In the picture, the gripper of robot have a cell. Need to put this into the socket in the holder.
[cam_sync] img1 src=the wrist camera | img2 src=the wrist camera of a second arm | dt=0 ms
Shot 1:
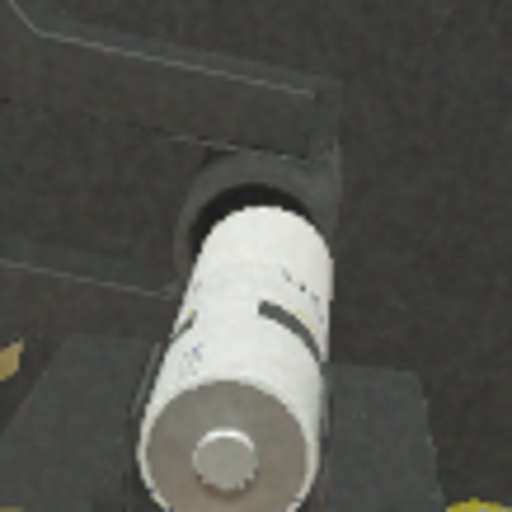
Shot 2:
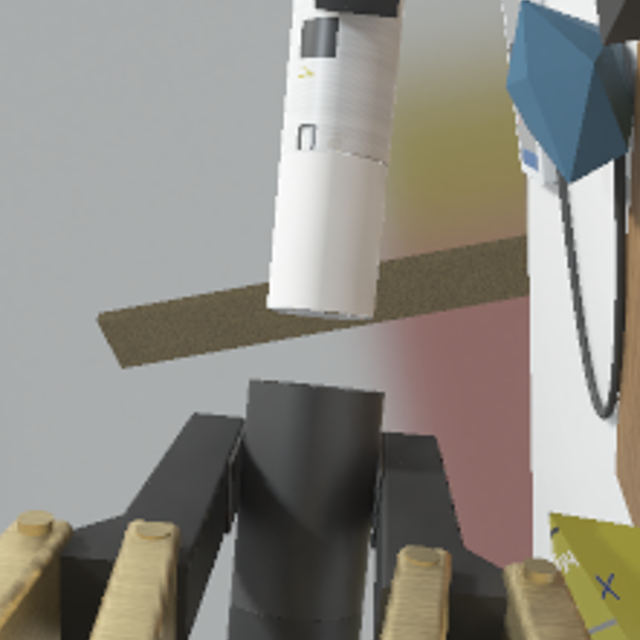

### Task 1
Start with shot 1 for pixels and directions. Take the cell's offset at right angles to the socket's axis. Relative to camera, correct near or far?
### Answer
Far
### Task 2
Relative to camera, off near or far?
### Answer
Near
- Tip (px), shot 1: (265, 272)
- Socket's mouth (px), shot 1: (254, 250)
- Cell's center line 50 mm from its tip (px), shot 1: (238, 403)
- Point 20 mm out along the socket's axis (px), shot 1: (244, 292)
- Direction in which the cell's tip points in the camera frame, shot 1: [0.02, -0.40, 0.92]
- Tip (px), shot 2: (320, 315)
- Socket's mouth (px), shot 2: (317, 386)
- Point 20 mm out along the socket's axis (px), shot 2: (328, 268)
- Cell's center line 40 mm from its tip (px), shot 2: (342, 76)
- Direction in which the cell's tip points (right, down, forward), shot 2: [-0.10, 0.99, 0.11]
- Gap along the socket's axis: 12 mm
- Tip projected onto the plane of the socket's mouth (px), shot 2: (313, 385)
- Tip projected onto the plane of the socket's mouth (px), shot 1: (270, 248)
